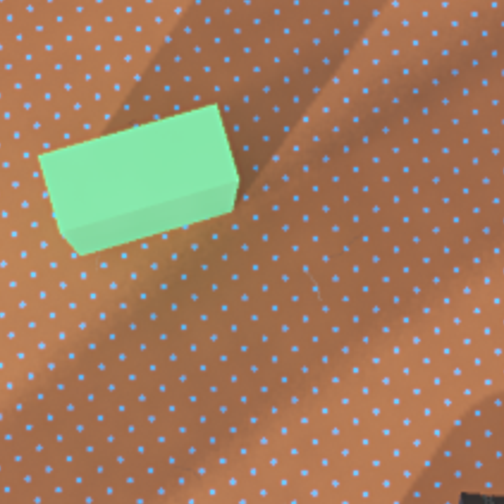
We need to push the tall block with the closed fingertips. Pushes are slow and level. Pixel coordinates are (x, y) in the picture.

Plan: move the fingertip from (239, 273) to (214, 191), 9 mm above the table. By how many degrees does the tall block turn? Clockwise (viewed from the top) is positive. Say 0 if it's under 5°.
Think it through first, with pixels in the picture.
In the picture, it goes mostly up.
The center of mass is at (143, 185). Projected to the push's height, it's at (146, 198).
The push's line passes right of the center of mass.
Pushing up, right of the center of mass, turns it counterclockwise.
Answer: -27
